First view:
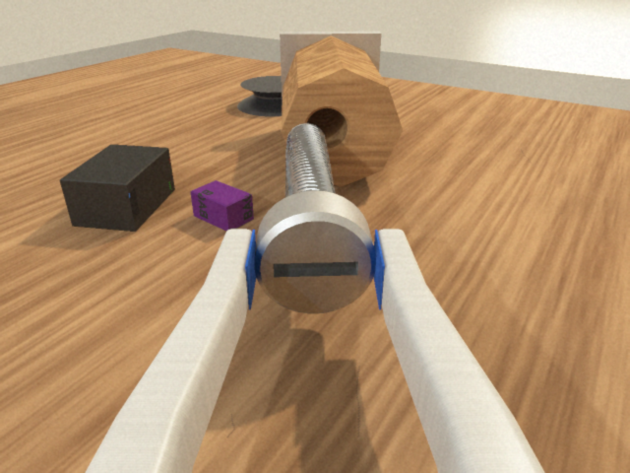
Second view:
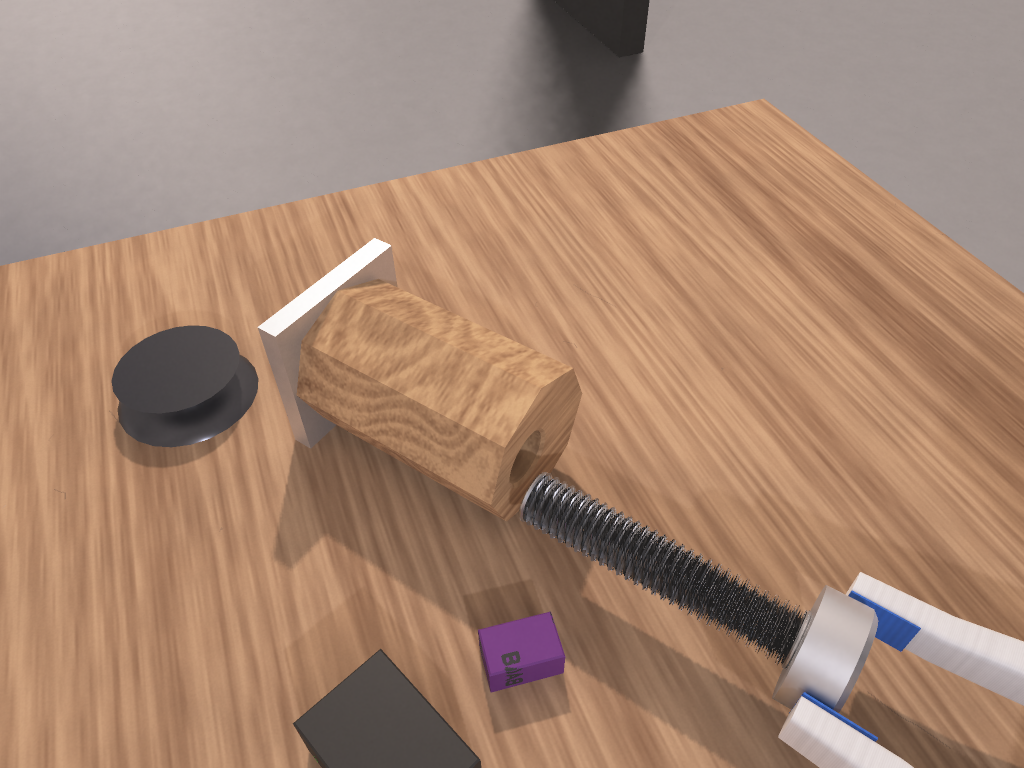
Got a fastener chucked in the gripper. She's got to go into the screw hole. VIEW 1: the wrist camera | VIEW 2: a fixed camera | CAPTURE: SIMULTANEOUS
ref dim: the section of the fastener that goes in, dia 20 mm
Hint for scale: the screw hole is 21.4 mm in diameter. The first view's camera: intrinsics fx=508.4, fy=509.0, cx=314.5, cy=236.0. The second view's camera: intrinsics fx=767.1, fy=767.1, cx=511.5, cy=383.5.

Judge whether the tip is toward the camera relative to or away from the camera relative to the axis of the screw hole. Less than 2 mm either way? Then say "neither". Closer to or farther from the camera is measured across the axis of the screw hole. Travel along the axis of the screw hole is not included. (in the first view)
neither

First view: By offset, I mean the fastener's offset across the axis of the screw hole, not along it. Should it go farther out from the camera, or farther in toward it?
Farther in toward the camera, 1.6 mm.

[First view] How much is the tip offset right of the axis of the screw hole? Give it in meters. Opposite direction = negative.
-0.0112
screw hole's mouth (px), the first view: (326, 129)
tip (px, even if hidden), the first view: (306, 141)
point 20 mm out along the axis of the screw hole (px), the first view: (329, 143)
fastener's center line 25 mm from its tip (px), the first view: (307, 160)
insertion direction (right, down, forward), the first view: [-0.04, -0.51, 0.86]
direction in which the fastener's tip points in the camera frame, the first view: [-0.04, -0.51, 0.86]
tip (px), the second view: (532, 495)
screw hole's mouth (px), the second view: (527, 458)
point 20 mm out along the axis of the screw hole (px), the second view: (575, 483)
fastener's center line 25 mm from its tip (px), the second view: (594, 529)
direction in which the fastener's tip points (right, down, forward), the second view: [-0.83, -0.40, 0.38]
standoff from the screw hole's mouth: 0.0093 m
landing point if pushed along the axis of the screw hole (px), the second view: (511, 483)
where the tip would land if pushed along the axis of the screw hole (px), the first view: (305, 135)

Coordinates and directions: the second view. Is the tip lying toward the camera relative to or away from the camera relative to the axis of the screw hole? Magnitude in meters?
toward, 0.0032 m

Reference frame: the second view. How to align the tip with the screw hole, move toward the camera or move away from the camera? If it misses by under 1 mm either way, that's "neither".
away
